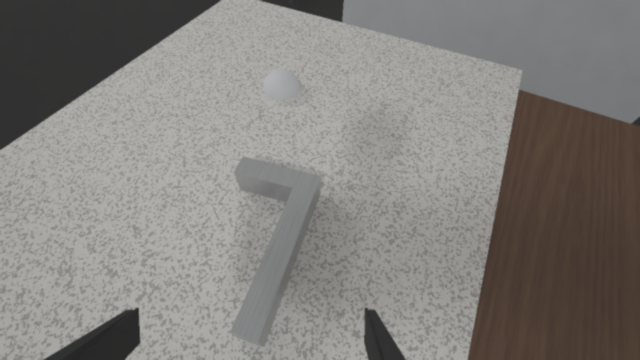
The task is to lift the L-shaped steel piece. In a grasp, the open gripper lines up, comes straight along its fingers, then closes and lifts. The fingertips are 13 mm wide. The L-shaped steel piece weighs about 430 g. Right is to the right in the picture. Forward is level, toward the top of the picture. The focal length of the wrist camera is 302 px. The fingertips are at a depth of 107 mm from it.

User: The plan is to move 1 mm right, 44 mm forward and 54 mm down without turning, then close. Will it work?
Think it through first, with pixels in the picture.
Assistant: Open fingertips: (212, 258) and (348, 258)
Their height above the table: 28 mm
Way in: clear.
Between the pads: nothing. They close 1 mm to the side of it.
Answer: No.
